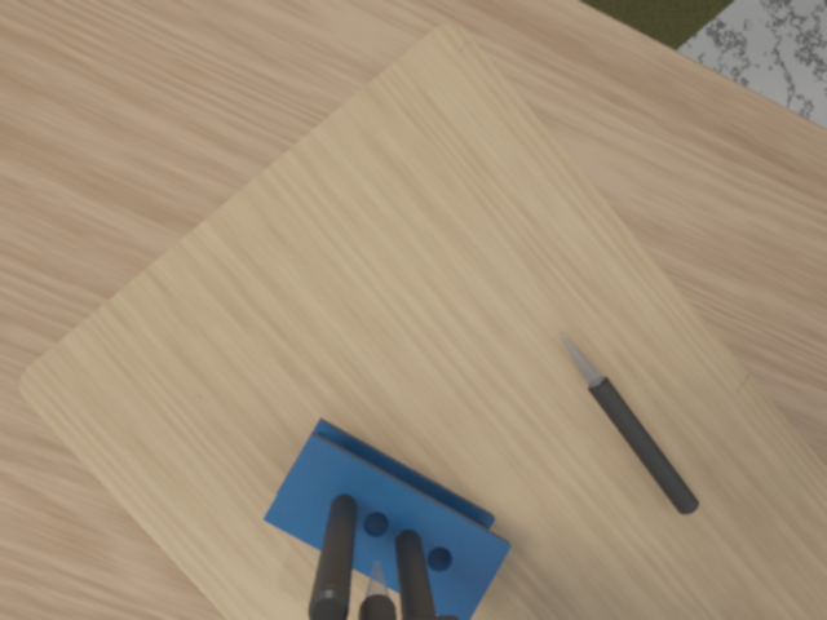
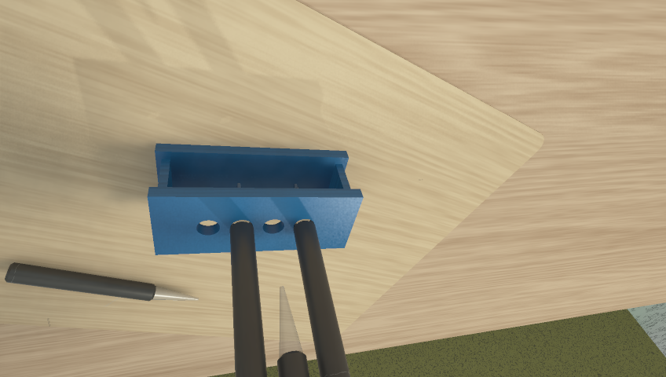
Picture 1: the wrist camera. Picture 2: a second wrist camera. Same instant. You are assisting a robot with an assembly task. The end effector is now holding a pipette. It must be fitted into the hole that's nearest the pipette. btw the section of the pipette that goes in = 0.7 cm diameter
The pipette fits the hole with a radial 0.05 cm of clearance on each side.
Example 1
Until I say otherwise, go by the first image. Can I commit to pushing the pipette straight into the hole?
Yes. It's lined up and straight, so guide it straight in.
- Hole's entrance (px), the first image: (376, 524)
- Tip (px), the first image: (376, 562)
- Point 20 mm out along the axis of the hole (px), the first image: (376, 553)
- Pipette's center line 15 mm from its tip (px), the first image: (377, 592)
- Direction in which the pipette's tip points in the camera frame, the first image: [-0.07, 0.00, 1.00]
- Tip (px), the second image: (281, 287)
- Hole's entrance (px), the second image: (273, 226)
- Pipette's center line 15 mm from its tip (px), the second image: (287, 330)
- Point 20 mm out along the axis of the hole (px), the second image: (279, 271)
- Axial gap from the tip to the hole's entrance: 26.0 mm
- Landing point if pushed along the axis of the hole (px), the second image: (273, 226)
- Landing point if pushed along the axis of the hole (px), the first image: (376, 524)
